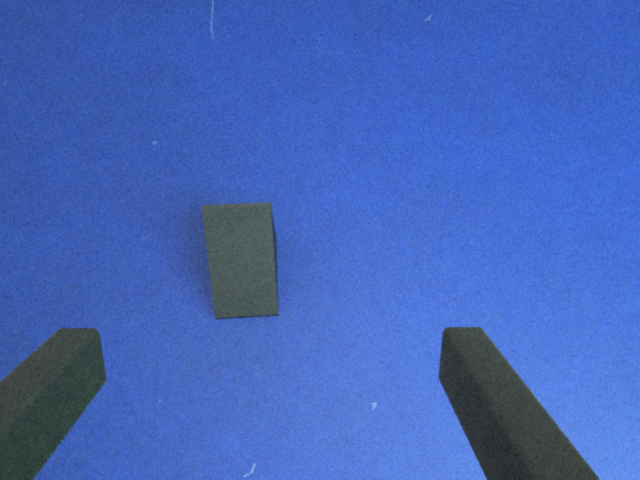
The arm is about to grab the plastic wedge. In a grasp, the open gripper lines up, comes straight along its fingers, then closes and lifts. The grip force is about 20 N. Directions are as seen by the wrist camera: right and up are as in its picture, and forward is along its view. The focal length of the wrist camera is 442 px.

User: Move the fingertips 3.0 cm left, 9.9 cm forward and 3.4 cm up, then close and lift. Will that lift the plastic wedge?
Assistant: Yes.

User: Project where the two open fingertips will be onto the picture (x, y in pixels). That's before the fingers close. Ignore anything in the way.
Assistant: (140, 237) and (330, 237)
